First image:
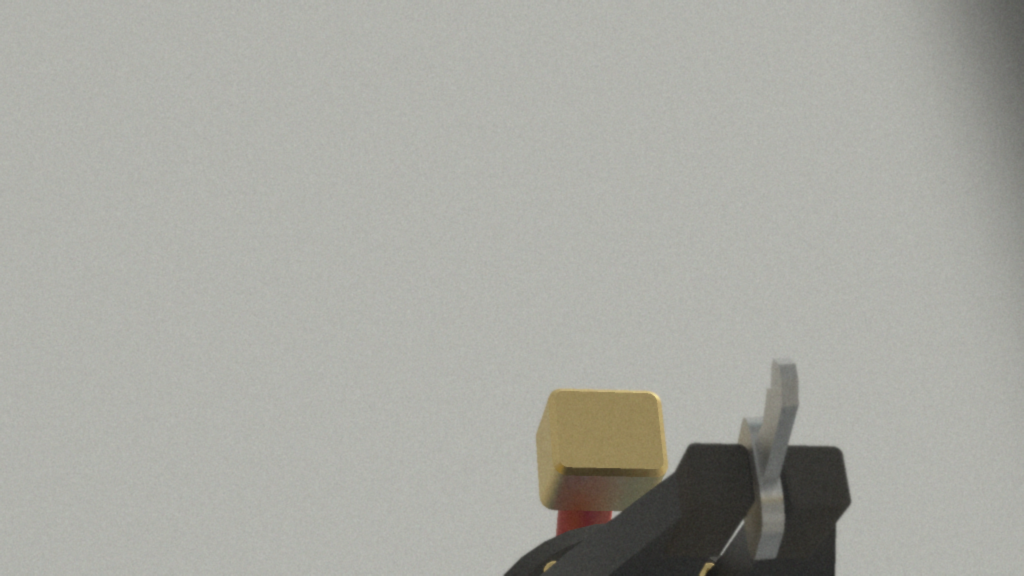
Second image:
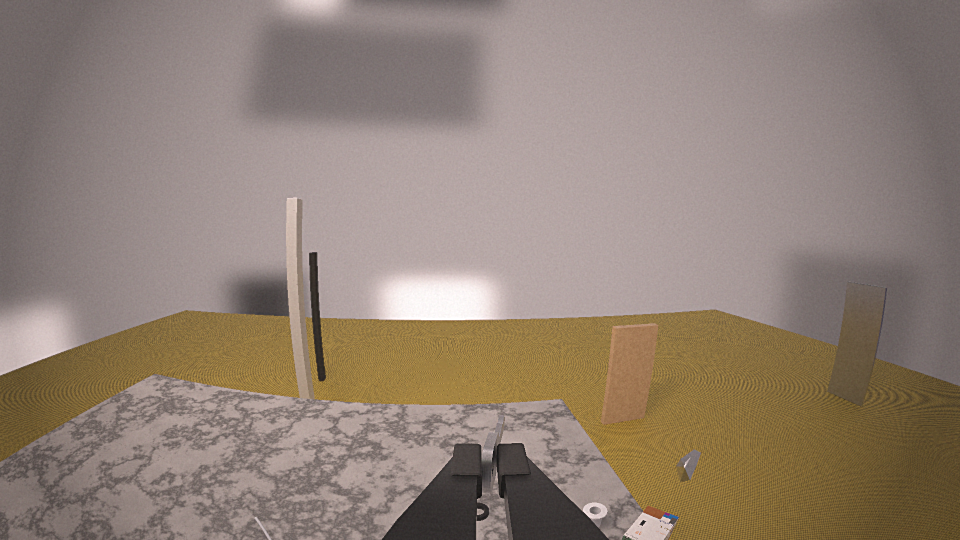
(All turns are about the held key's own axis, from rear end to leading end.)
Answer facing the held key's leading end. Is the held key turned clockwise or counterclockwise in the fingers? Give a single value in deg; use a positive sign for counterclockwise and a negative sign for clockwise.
+1.4

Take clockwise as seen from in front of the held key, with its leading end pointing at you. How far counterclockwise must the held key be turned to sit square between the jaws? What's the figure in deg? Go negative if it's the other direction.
-1.4
